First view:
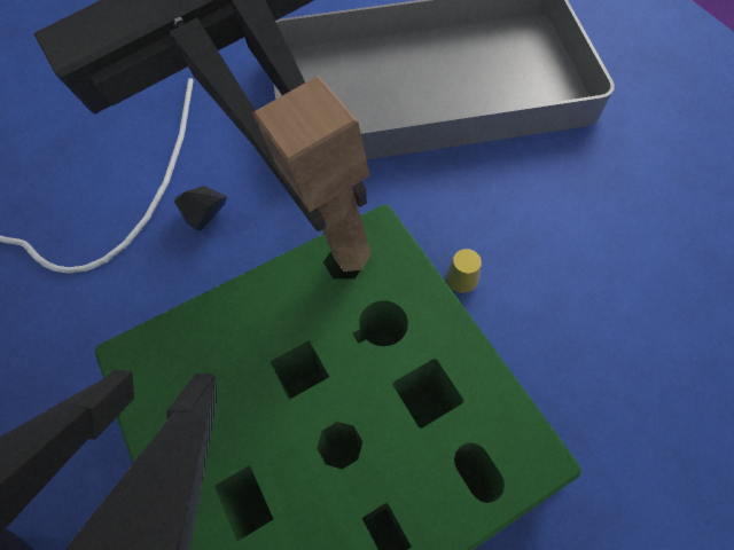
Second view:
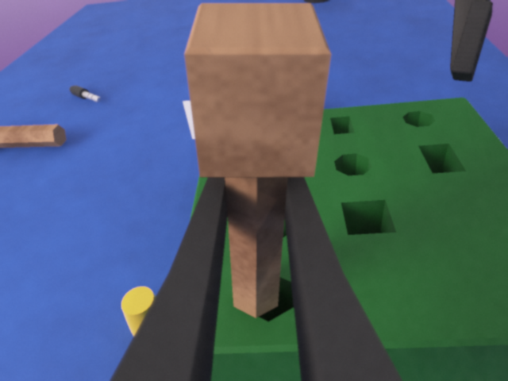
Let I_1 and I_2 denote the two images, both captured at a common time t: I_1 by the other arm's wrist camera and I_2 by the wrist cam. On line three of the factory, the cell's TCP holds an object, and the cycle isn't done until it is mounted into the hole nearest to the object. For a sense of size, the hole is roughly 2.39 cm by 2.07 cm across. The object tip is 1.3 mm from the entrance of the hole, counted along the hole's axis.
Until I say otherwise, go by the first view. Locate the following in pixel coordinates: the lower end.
(352, 256)
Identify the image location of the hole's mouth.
(344, 262)
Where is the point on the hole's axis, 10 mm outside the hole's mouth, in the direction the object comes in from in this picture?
(343, 253)
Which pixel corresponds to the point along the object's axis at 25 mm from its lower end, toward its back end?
(344, 233)
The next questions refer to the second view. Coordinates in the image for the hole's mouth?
(268, 295)
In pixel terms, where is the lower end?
(255, 295)
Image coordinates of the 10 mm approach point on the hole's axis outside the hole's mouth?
(266, 281)
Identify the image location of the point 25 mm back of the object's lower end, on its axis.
(255, 258)
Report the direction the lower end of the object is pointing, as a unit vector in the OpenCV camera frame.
[0.00, 0.74, 0.68]
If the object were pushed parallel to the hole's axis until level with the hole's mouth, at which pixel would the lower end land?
(255, 296)
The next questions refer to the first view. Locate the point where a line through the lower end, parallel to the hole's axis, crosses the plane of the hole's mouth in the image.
(352, 257)
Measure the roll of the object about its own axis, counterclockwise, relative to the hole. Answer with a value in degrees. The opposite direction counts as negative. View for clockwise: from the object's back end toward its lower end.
2
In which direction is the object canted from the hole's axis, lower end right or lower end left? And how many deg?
7° right
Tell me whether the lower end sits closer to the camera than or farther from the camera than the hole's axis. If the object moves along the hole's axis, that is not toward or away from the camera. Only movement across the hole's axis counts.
farther
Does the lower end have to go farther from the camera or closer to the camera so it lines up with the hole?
closer
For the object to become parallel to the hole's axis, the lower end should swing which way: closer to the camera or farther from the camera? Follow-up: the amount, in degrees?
1° closer
